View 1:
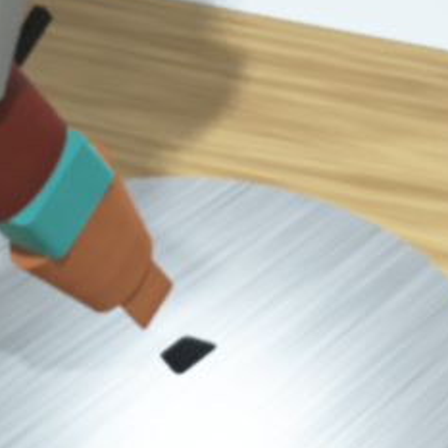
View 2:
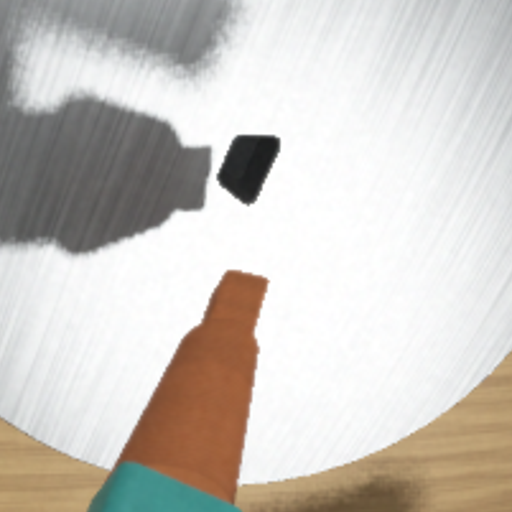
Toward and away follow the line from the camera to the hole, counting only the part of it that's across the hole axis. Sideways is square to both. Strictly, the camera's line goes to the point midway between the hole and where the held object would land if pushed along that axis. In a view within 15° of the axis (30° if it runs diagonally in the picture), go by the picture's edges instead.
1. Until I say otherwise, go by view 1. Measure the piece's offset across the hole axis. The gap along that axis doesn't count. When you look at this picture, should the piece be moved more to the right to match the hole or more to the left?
right

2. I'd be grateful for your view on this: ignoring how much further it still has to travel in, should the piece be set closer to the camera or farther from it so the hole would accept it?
farther

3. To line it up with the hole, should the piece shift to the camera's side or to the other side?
the other side

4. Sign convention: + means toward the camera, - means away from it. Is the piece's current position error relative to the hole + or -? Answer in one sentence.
The error is +.

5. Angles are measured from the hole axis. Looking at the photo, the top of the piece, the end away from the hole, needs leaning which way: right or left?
right

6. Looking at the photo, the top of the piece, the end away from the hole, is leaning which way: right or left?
left

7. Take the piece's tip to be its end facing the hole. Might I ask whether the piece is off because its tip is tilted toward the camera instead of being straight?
No

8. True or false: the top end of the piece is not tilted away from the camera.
True
